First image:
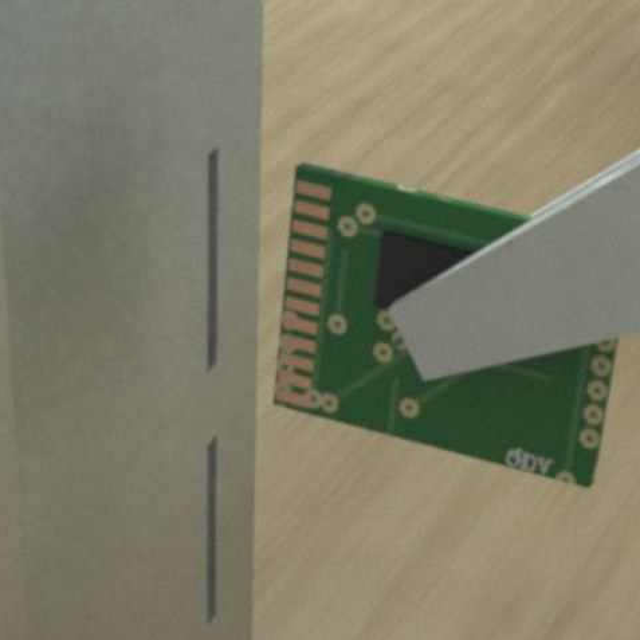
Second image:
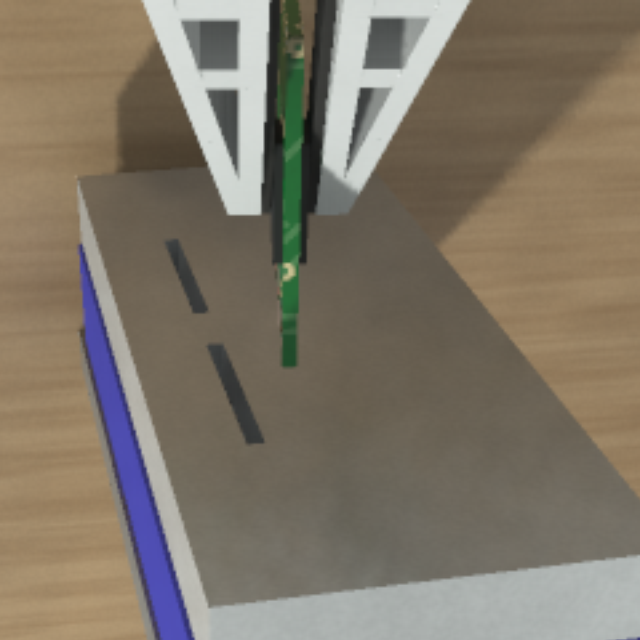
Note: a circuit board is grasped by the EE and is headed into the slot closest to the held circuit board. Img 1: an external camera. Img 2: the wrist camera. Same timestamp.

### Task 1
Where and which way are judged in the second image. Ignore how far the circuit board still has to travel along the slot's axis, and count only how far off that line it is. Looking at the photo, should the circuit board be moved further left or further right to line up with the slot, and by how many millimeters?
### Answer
Further left, 6.0 mm
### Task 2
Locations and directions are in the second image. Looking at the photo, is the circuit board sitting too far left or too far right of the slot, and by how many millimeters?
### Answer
Too far right, 6.0 mm
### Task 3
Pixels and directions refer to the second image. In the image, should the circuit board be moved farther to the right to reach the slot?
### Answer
No
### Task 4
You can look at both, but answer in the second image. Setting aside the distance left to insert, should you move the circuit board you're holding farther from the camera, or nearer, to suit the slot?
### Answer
Farther
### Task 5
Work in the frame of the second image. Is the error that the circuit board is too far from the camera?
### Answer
No
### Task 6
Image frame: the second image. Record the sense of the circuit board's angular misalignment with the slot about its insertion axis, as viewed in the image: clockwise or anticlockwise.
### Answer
clockwise
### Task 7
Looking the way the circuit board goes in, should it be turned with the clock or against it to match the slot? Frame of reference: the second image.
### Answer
Against it
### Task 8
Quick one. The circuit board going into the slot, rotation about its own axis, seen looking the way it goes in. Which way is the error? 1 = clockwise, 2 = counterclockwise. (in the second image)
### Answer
1
